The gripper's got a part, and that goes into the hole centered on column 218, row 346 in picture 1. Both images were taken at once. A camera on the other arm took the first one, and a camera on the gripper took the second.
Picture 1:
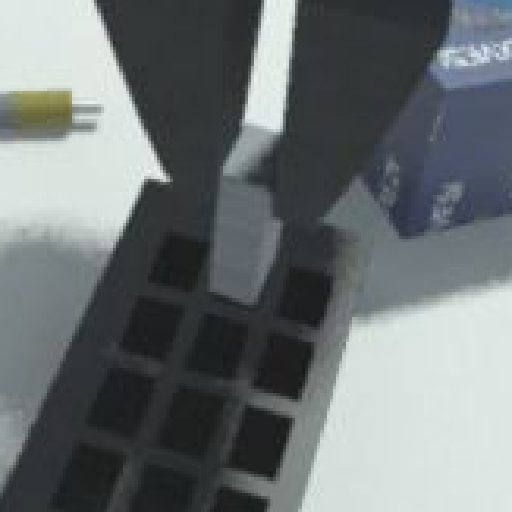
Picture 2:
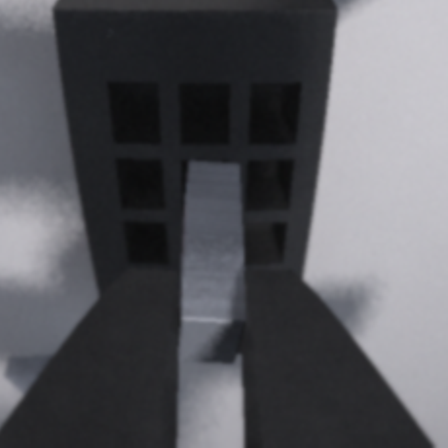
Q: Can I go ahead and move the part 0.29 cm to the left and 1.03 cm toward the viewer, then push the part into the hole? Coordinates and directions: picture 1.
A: No. Tilt the part's back end 4° away from the viewer, pivoting on its tip. Turn it 5° anticlockwise, as seen from its back end. Then make that move, and guide it straight in.
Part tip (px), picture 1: [243, 272]
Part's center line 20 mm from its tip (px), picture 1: [251, 209]
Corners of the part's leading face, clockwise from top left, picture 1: [234, 240], [276, 254], [252, 307], [209, 291]
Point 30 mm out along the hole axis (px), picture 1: [231, 249]
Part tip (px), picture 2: [210, 188]
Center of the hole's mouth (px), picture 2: [204, 186]
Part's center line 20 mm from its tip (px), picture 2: [210, 268]
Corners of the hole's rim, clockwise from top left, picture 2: [180, 159], [228, 159], [227, 211], [182, 211]
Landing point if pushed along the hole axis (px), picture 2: [211, 149]
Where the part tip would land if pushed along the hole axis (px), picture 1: [237, 311]

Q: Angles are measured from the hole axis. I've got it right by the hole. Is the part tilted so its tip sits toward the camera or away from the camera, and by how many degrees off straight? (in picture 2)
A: Tip toward the camera, 4°

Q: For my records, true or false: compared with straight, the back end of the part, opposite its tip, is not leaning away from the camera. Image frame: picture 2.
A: False
